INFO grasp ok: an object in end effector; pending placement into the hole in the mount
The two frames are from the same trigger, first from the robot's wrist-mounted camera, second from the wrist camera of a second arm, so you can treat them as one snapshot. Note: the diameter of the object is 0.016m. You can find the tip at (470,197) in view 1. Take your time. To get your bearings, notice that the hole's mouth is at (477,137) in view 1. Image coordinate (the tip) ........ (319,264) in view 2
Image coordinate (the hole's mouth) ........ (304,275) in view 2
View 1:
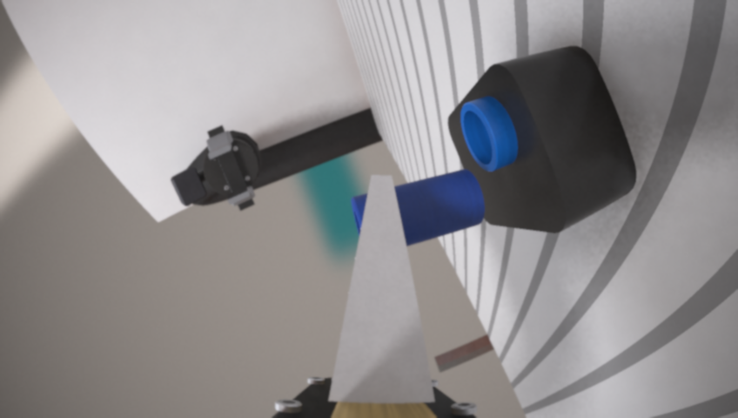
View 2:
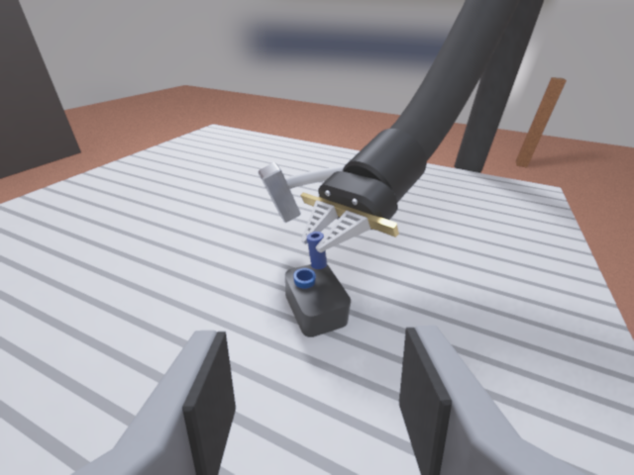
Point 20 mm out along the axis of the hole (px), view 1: (414,161)
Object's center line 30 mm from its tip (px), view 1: (365,225)
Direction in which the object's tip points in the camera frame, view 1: [0.96, -0.25, 0.11]
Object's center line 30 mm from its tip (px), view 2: (315,237)
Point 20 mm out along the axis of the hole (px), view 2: (304,259)
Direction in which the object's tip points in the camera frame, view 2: [0.11, 0.84, 0.52]
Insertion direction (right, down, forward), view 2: [-0.04, 0.81, 0.58]
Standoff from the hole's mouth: 9 mm
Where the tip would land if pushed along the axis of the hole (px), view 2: (318,271)
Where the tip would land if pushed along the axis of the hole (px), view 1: (497,185)
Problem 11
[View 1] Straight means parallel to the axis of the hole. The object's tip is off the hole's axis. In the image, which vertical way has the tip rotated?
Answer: Down
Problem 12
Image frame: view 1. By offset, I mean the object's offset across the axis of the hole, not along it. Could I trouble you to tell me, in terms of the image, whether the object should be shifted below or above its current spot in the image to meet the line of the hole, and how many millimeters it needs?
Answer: Above, 15 mm
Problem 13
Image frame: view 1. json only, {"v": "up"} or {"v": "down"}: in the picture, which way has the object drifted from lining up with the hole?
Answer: {"v": "down"}
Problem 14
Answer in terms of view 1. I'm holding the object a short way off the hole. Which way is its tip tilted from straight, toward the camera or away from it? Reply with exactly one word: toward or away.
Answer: away
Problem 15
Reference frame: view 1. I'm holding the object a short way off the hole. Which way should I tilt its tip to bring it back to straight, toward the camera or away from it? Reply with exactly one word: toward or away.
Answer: toward
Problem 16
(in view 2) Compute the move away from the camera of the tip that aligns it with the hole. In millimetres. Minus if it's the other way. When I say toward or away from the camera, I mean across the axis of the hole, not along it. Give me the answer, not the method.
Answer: -7
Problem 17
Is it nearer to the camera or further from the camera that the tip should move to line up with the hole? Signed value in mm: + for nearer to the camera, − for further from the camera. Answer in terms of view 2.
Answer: 7
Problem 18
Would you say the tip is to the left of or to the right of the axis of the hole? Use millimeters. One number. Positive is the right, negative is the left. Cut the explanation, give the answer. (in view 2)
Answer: 13
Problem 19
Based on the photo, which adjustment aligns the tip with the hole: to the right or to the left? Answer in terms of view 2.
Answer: Left
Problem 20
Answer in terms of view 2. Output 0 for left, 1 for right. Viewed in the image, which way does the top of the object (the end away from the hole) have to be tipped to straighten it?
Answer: 1
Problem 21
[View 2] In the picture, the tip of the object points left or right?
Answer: right
